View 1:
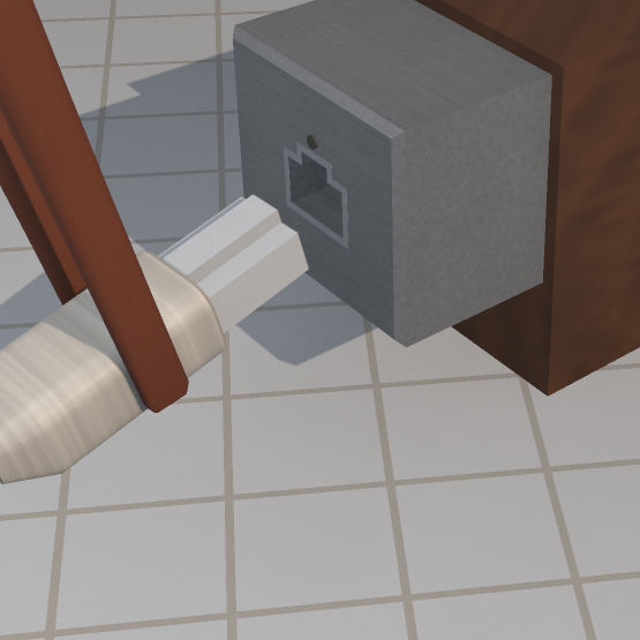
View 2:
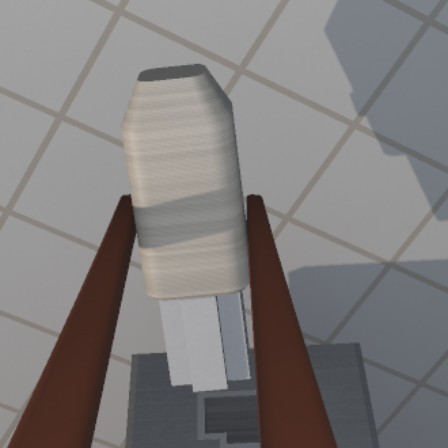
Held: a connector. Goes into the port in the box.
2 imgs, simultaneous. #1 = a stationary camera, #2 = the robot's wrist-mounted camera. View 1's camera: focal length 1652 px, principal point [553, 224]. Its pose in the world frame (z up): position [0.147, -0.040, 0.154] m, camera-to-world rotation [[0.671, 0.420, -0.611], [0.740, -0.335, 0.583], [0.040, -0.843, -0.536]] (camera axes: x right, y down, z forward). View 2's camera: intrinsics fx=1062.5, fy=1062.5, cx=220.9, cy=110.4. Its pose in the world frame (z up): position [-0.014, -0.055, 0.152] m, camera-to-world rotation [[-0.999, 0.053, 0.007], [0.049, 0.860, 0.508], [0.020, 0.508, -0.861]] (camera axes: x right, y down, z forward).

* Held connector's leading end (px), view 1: [276, 231]
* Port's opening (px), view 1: [315, 197]
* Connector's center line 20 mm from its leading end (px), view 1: [154, 321]
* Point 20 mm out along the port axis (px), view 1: [188, 247]
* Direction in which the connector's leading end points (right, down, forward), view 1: [0.68, -0.56, 0.47]
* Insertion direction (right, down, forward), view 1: [0.74, -0.33, 0.58]
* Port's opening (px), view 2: [244, 413]
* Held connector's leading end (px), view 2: [211, 371]
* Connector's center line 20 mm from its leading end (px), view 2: [195, 248]
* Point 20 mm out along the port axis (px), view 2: [239, 314]
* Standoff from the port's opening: 10 mm
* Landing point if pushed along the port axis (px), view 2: [215, 417]
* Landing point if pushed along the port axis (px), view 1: [335, 208]
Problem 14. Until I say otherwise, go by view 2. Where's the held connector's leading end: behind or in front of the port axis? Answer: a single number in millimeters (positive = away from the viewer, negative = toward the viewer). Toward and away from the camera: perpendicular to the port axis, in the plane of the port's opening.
0
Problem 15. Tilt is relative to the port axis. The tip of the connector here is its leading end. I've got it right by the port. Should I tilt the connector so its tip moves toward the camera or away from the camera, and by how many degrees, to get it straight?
Tip away from the camera, 14°
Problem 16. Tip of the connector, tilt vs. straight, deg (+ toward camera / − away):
14°
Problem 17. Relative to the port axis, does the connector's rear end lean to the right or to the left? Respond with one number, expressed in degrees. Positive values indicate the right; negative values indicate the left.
-3
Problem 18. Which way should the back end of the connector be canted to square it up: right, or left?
It should be canted right.
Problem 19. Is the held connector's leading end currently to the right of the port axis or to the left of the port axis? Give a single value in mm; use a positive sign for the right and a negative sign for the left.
-5
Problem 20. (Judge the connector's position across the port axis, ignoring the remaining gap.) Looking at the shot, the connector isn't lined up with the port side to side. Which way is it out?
Left
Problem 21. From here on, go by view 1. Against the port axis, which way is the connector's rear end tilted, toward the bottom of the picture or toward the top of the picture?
Down
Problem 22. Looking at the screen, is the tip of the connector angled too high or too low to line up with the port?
Too high
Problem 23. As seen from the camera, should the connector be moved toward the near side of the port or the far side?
far
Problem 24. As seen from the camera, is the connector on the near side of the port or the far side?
near
